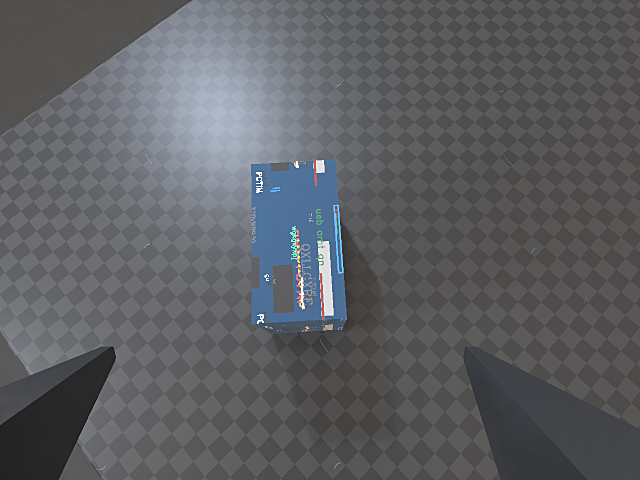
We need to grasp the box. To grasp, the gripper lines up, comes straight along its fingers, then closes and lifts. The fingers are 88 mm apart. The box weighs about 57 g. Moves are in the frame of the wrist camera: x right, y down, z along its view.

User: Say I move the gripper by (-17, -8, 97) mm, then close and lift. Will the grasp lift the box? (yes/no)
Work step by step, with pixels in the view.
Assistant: Open fingertips: (180, 280) and (357, 280)
Their height above the table: 55 mm
Way in: clear.
The fingers overlap it by 15 mm from their tips.
Width at the pads: 45 mm
Once gripped, the pads press on it head-on.
Weight: about 57 g
Center of mass: (300, 254)
The pads can hold that.
Answer: yes

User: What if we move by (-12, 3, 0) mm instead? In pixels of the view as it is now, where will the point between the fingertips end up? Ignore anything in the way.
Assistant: (239, 365)

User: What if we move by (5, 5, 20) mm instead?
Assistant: (309, 349)
